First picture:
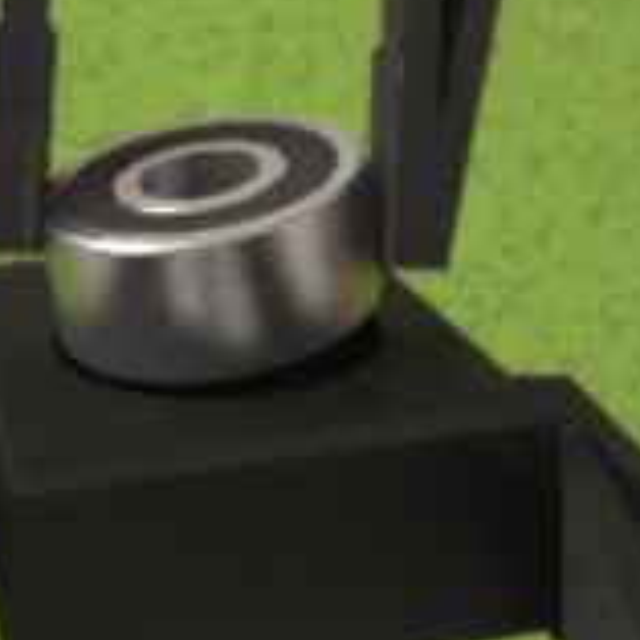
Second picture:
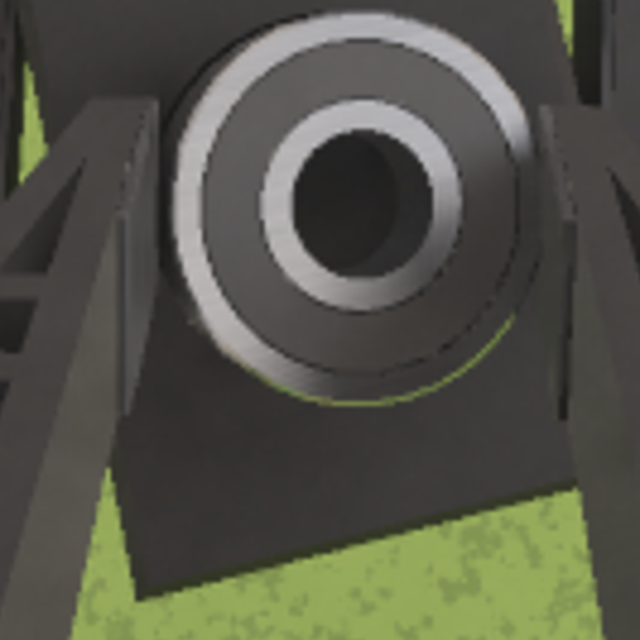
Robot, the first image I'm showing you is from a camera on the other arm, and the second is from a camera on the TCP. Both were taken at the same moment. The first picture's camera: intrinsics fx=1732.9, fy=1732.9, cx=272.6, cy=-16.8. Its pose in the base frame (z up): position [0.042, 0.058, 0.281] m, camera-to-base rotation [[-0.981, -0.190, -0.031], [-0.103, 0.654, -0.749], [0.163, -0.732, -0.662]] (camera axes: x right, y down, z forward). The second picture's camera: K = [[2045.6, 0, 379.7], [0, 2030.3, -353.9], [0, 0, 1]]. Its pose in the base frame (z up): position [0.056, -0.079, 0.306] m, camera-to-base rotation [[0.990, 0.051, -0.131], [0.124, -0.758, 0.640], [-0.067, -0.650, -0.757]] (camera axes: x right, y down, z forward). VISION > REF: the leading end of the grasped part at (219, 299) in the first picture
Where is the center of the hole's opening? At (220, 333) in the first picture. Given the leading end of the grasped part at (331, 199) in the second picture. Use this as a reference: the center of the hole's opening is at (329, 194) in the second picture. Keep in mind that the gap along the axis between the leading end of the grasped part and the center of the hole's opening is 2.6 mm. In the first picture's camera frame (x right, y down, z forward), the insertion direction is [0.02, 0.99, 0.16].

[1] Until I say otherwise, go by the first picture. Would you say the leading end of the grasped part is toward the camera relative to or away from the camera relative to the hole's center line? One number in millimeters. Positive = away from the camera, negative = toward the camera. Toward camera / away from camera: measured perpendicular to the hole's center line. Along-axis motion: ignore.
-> 0.0
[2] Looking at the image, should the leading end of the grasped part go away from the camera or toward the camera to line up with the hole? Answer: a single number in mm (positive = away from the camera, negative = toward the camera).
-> 0.0
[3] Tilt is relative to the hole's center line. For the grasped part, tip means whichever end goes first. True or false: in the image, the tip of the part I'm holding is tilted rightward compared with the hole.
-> True
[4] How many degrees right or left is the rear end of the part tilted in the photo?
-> 7° left.
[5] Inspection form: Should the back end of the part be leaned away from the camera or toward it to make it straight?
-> The back end should be leaned 6° away from the camera.
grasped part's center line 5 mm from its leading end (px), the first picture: (209, 237)
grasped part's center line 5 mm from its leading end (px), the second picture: (346, 201)
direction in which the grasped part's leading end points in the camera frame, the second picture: [-0.22, 0.23, 0.95]
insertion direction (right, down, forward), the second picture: [-0.09, 0.13, 0.99]
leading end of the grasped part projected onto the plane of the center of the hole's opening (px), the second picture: (329, 194)
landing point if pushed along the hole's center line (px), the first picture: (220, 333)
